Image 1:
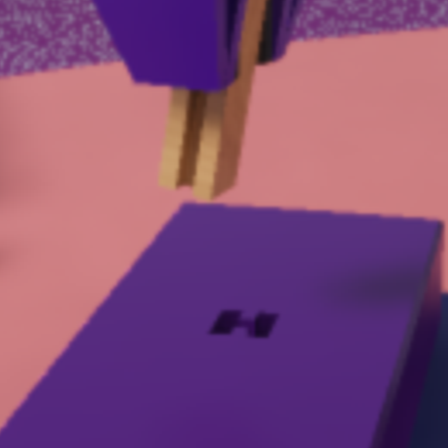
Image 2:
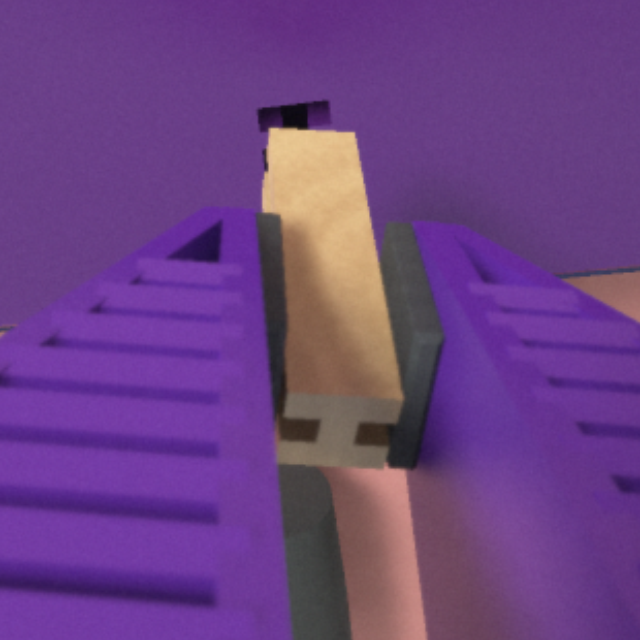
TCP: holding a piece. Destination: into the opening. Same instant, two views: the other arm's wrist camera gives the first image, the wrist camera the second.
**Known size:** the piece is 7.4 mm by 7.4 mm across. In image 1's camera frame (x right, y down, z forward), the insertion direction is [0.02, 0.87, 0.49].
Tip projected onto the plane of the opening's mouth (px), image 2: (297, 85)
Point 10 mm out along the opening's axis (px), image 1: (243, 252)
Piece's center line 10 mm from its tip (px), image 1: (208, 111)
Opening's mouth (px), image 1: (244, 323)
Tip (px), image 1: (197, 185)
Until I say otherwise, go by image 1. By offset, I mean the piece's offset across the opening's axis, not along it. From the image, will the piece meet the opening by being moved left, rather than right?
No
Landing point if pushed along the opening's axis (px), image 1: (201, 317)
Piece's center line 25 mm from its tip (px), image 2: (331, 379)
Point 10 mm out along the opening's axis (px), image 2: (301, 179)
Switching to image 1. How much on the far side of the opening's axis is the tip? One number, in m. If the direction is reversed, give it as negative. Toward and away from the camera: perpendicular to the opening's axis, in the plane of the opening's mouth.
0.0022
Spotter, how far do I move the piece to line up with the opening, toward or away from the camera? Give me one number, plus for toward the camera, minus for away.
+2.2 mm
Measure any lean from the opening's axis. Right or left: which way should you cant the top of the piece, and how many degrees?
Left, 10 degrees
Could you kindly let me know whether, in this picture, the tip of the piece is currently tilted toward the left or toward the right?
The tip is tilted toward the left.
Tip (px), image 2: (307, 164)
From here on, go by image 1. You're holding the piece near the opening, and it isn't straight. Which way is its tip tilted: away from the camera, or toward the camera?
away
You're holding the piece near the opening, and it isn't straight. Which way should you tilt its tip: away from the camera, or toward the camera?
toward
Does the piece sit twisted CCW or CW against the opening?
It sits twisted 12° CW.
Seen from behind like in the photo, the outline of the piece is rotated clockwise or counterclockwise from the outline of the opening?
clockwise
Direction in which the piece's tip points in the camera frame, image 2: [0.04, -0.62, 0.79]
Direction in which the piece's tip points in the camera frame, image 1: [-0.15, 0.84, 0.53]
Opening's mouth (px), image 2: (296, 136)
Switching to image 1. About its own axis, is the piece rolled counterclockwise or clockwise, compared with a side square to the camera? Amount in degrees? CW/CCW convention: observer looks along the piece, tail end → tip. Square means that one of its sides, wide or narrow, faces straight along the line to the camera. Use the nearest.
Can't tell exactly from this view: somewhere between 38° clockwise and 10° clockwise. I'd look again from closer, or from another side.
